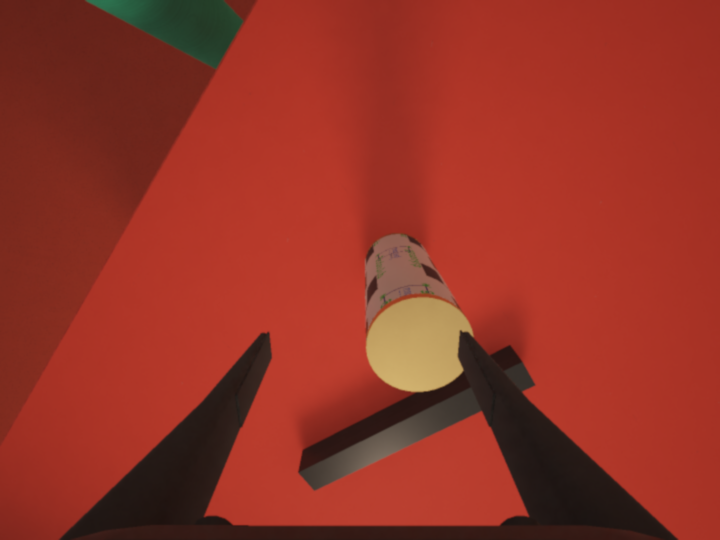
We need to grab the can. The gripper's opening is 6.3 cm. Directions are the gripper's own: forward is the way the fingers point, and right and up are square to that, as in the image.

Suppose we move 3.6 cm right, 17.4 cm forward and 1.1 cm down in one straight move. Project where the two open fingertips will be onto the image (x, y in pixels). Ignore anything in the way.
(369, 244) and (448, 243)

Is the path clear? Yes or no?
No
